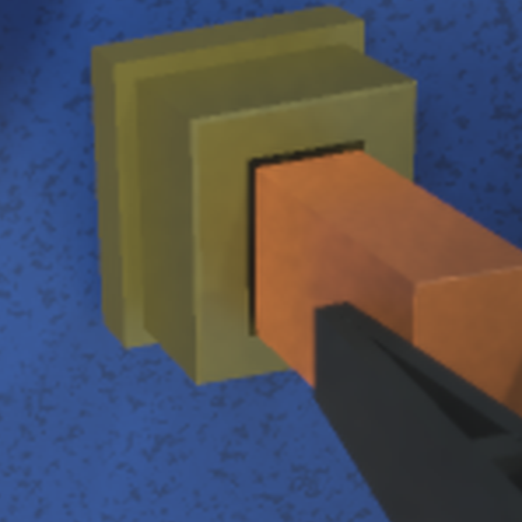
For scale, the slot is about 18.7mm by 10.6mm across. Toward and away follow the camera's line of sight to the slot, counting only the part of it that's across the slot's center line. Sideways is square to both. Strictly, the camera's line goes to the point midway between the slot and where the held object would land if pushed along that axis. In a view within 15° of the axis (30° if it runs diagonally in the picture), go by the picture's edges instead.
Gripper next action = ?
It's lined up and straight, so guide it straight in.
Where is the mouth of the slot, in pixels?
[305, 240]
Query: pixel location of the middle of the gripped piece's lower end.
[306, 243]
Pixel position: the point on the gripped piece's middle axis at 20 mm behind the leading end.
[468, 368]
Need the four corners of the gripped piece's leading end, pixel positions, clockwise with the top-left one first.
[254, 167], [359, 149], [356, 317], [255, 333]
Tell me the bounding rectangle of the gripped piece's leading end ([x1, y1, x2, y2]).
[254, 149, 359, 333]
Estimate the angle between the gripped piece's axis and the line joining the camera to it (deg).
43 degrees
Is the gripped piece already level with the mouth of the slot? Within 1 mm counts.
yes
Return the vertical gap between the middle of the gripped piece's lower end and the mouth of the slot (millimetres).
0.2 mm
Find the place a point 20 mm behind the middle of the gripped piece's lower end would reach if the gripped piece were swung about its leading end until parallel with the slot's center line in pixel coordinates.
[468, 368]
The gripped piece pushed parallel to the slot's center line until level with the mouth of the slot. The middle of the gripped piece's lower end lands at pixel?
[305, 243]
